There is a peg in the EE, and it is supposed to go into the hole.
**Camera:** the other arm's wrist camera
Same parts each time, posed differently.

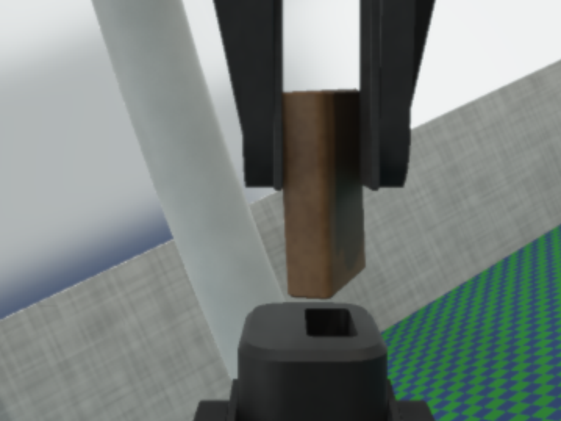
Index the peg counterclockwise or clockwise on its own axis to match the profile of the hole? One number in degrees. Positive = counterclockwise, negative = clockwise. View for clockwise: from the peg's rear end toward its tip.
21.3
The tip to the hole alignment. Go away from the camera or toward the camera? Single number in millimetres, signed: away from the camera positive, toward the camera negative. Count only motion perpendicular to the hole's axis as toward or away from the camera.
1.9
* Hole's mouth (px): [329, 321]

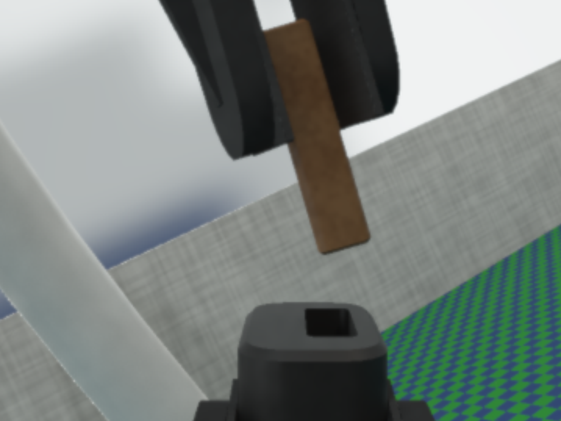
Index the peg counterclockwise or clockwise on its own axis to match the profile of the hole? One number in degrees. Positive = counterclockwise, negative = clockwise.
0.4
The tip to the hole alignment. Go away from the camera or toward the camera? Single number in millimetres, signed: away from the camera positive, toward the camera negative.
13.6
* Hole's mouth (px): [329, 321]

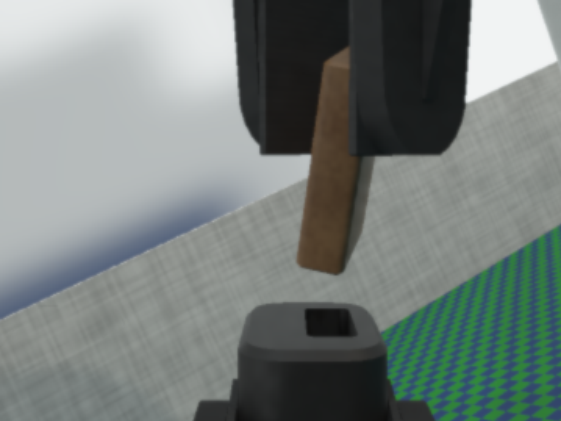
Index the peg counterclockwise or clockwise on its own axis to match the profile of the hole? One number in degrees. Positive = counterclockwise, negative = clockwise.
13.2
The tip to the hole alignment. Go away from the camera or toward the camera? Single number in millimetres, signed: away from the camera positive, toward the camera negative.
3.2
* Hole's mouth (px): [329, 321]

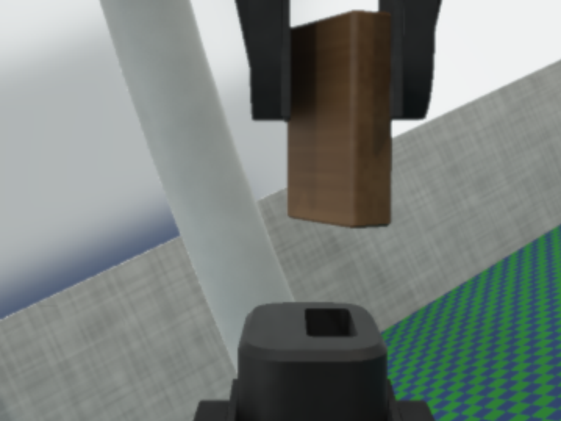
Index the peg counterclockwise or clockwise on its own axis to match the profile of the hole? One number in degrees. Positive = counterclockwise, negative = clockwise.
-29.6
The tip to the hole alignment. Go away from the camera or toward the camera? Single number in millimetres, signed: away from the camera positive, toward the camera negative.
6.4
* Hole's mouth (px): [329, 321]

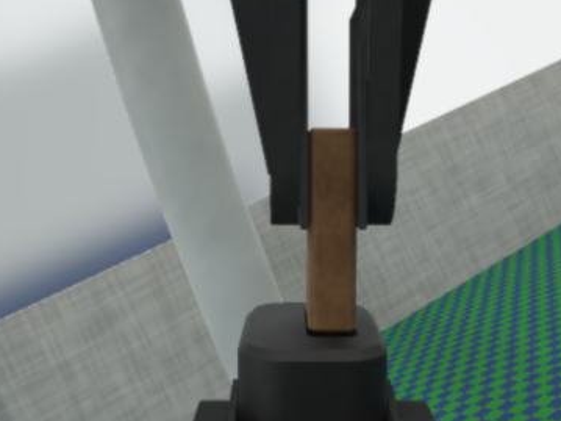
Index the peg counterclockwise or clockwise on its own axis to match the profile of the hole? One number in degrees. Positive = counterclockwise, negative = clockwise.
0.0
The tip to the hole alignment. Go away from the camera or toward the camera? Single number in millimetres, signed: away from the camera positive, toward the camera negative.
0.0
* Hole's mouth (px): [329, 321]

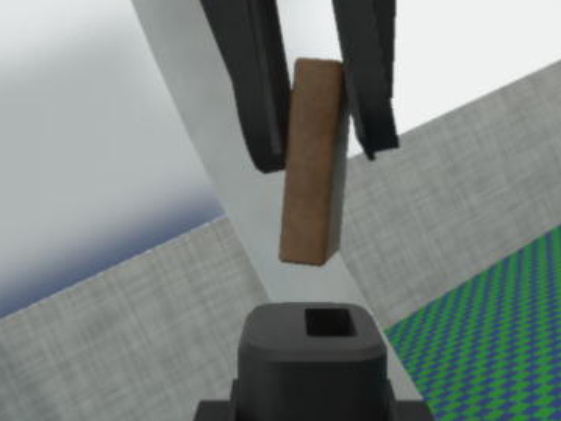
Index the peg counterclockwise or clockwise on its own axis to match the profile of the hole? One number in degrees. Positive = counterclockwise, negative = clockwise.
10.5
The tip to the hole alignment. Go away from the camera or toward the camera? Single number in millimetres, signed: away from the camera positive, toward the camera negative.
0.9
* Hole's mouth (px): [329, 321]

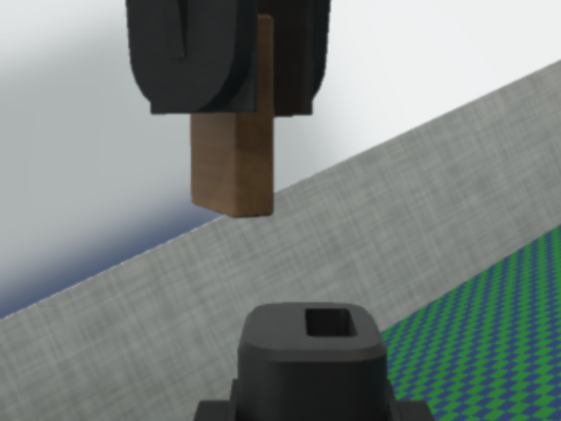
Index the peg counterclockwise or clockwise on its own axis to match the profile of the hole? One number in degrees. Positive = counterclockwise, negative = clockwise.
-27.3
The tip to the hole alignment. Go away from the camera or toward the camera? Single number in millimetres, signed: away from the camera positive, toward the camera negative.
-2.5
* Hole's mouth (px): [329, 321]

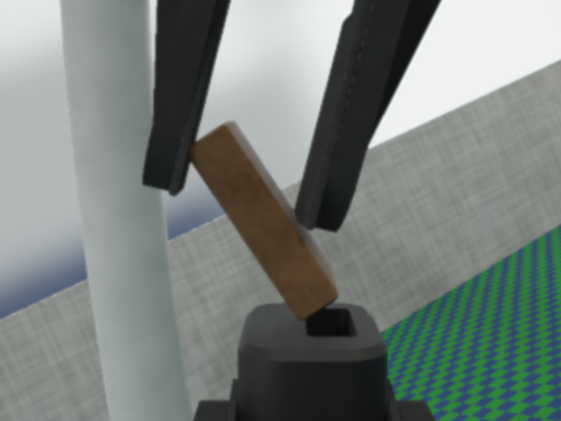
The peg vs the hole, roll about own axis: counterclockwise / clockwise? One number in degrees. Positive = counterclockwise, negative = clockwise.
-0.9
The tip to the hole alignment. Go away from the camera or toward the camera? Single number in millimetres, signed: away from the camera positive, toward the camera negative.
2.7
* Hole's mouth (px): [329, 321]
